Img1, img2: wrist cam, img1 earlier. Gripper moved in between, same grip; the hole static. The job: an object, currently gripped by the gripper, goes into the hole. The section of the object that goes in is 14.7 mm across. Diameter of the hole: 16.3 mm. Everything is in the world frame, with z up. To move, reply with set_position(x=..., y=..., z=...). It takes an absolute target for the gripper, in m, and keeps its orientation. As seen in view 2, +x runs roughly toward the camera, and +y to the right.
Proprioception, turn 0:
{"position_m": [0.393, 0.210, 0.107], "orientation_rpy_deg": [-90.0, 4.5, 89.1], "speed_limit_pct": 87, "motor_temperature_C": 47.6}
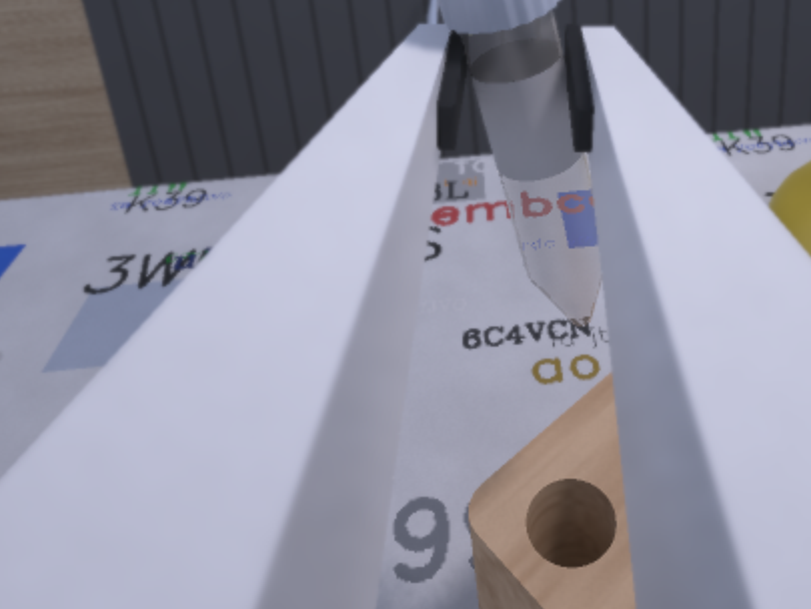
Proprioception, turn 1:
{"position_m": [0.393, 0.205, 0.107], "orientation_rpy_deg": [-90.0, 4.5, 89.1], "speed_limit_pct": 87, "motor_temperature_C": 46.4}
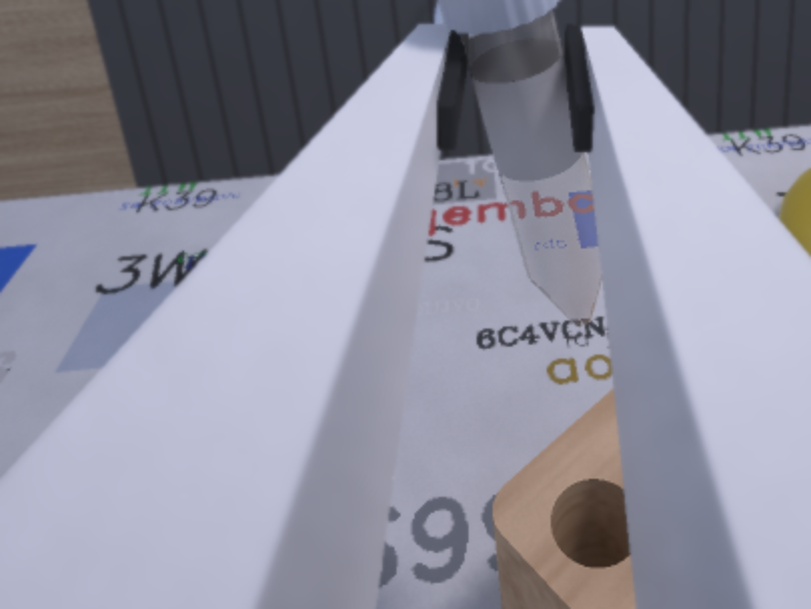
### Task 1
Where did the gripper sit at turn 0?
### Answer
[0.393, 0.210, 0.107]

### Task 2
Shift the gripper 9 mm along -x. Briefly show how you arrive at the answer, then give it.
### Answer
Now at [0.393, 0.205, 0.107]
Move by [-0.009, 0.000, 0.000]
x: 0.393 - 0.009 = 0.384
y: 0.205 + 0.000 = 0.205
z: 0.107 + 0.000 = 0.107
Final answer: set_position(x=0.384, y=0.205, z=0.107)

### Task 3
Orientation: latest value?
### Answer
[-90.0, 4.5, 89.1]
